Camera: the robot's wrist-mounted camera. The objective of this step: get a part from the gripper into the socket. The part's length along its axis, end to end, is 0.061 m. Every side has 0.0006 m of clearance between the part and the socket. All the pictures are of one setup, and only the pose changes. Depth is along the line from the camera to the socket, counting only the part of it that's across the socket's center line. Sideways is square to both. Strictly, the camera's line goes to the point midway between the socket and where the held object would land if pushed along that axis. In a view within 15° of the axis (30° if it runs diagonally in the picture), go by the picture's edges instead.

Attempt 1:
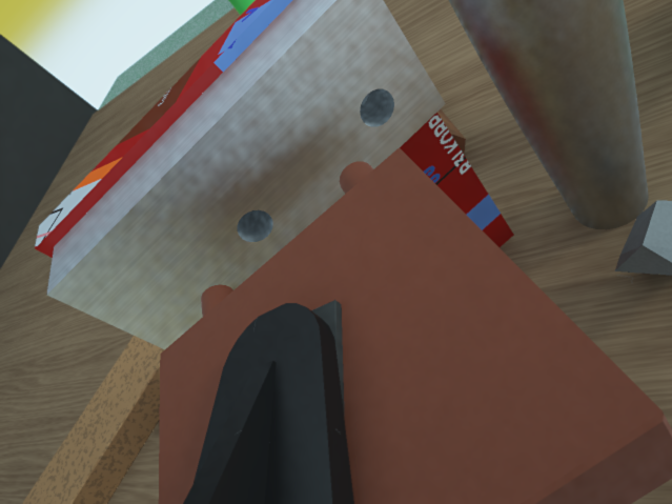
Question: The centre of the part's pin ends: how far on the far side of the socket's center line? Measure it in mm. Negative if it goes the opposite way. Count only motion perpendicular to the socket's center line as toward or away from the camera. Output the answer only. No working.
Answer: 0.7

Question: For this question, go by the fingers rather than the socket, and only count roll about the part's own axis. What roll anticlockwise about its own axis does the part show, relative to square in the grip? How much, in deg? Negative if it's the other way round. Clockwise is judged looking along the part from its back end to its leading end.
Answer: 0

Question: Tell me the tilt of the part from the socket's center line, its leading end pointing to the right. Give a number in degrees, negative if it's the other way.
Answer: 5
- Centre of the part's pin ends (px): (284, 238)
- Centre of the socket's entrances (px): (315, 168)

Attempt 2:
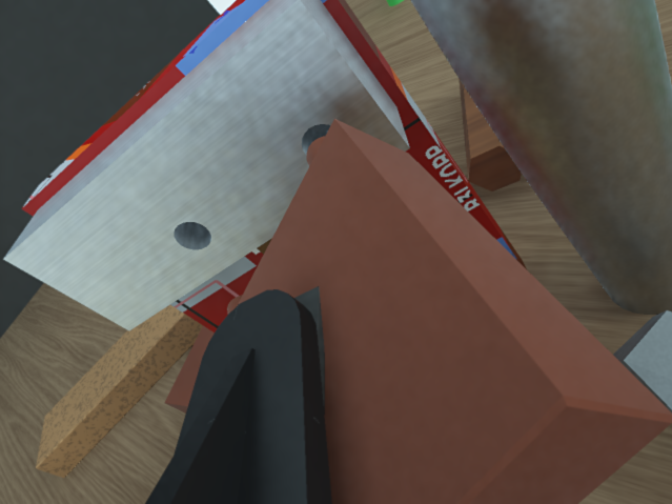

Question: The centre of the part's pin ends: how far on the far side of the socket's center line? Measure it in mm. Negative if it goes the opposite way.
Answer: 1.5

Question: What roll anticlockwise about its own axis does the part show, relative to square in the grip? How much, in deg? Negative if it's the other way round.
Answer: 22

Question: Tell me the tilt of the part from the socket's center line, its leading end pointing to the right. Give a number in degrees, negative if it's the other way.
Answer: -12

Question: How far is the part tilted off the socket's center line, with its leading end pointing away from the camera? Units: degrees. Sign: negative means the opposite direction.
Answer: 9
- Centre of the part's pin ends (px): (280, 235)
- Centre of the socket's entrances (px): (253, 193)

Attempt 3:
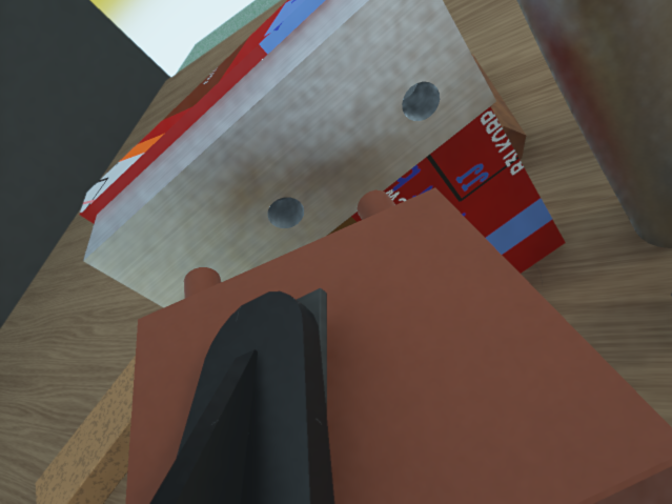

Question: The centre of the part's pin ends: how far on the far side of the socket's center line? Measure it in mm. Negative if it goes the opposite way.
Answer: 4.3

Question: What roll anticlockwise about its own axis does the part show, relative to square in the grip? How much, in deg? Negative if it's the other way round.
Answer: -20

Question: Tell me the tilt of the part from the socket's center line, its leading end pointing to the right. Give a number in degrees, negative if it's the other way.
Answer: -3

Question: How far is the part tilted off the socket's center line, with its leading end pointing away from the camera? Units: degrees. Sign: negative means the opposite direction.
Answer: 1
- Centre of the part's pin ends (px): (288, 241)
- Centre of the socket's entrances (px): (350, 159)

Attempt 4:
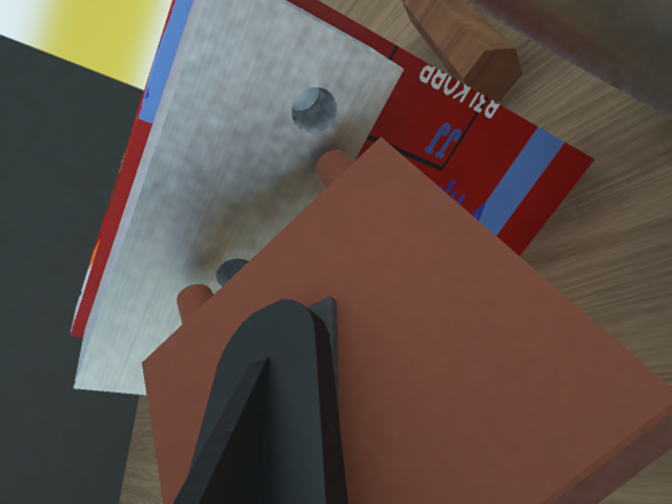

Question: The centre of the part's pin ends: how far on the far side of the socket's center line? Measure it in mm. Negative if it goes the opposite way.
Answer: 4.5

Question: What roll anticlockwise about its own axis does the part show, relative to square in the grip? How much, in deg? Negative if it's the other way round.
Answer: 0

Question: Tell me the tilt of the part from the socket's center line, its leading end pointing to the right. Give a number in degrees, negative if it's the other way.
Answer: -7

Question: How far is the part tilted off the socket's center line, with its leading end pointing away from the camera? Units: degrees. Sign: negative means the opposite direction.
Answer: -5
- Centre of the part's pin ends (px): (261, 232)
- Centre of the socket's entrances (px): (272, 199)

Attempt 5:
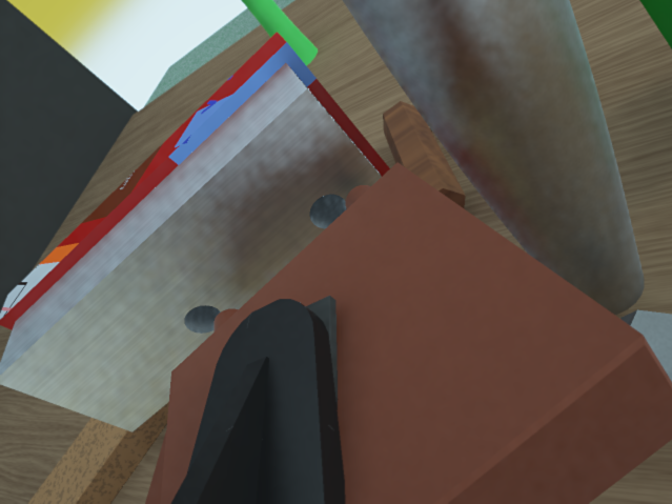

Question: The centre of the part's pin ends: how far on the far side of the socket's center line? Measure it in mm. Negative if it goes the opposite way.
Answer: -2.5

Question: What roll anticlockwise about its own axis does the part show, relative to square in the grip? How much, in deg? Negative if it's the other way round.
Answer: 0

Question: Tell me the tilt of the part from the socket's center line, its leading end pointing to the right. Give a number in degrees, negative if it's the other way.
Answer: 0

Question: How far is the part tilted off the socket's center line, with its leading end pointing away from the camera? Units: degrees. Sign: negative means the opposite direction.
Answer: 10
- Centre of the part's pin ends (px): (294, 262)
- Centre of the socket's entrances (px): (264, 267)

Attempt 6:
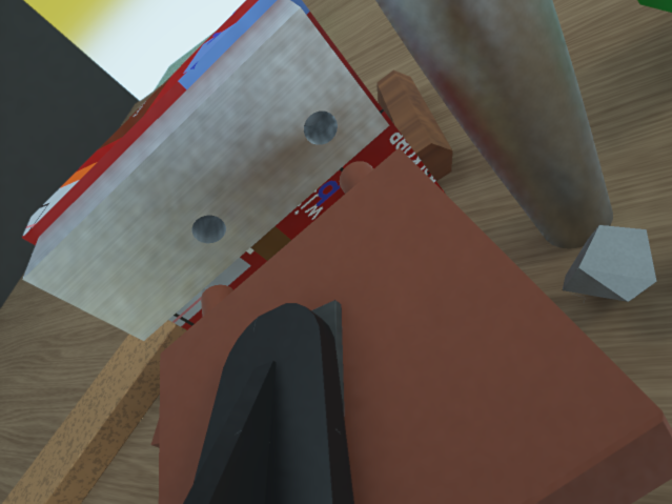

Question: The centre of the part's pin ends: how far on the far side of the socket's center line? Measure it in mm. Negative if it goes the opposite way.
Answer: 0.0

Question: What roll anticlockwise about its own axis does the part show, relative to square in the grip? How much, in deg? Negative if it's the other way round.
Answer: 0

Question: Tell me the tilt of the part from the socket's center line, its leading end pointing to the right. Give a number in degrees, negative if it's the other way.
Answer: 0

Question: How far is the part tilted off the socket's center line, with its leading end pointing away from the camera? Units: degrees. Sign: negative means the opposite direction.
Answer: 0
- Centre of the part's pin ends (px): (284, 238)
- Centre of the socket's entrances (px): (263, 180)

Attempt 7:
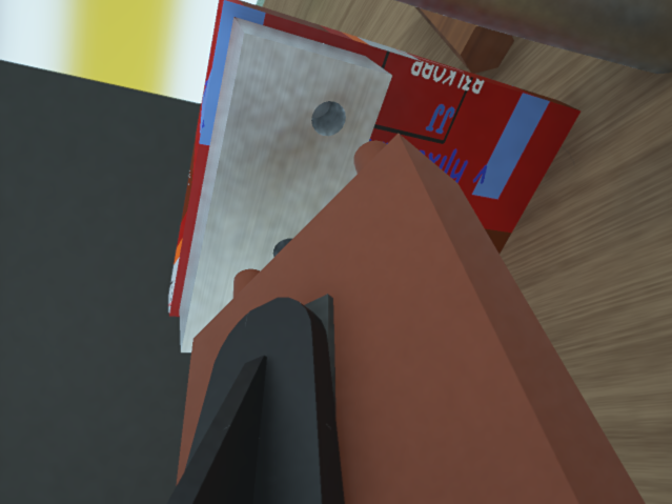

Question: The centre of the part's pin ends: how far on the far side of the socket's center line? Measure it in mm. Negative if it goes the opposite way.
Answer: -8.3

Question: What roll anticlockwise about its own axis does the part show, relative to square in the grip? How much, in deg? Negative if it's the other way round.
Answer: 11

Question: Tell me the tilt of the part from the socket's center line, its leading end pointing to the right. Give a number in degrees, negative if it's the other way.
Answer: 10

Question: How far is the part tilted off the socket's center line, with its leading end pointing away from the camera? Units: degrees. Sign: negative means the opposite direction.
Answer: -3
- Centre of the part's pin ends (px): (306, 223)
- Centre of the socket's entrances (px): (306, 190)

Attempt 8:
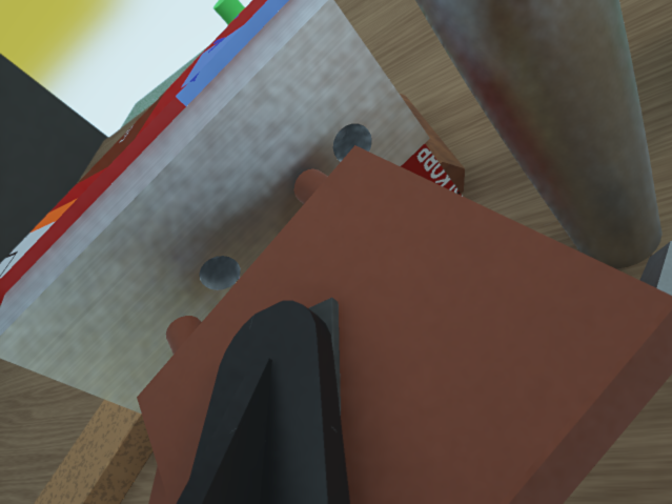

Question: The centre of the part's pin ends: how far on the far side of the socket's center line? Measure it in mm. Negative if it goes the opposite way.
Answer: 3.4

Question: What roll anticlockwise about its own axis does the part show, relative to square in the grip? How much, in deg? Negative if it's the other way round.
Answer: 0

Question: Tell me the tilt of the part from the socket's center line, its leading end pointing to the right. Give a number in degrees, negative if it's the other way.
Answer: -10
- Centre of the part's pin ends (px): (246, 257)
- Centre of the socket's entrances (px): (285, 210)
